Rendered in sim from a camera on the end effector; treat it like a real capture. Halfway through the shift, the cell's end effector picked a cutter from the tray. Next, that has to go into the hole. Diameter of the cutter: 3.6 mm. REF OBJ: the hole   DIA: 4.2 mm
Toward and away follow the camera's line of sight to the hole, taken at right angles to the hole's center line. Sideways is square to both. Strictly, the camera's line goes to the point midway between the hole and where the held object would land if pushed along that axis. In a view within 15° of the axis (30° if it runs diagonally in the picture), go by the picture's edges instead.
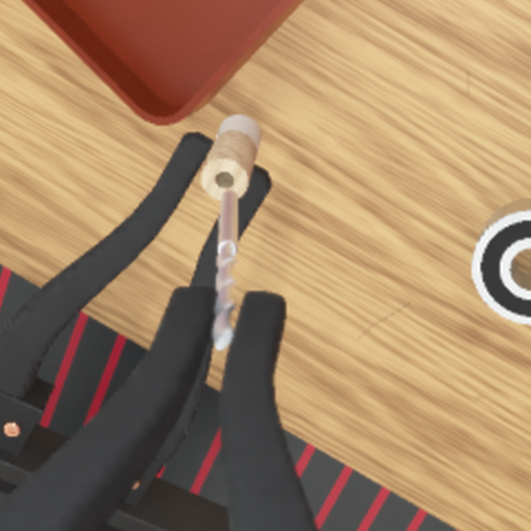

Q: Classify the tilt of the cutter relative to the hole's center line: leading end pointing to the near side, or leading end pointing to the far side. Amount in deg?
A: 8° to the far side
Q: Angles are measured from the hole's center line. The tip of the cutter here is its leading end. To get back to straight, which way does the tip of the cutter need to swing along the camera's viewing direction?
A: Toward the camera
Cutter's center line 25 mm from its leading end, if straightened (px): (211, 255)
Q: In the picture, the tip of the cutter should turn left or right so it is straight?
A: right
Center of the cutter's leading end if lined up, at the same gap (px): (216, 204)
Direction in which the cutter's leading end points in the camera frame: [-0.15, -0.42, 0.89]
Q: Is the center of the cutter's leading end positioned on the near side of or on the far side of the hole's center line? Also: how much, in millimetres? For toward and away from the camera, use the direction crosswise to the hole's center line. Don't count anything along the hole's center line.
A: 2.4 mm to the near side
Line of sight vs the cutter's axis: 20°
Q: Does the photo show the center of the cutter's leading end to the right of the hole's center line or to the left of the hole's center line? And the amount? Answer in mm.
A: 2.2 mm right
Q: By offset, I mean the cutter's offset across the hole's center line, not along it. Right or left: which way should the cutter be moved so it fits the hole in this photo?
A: left
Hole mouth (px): (224, 180)
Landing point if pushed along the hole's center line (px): (237, 174)
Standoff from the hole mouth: 11.9 mm
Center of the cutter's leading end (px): (229, 197)
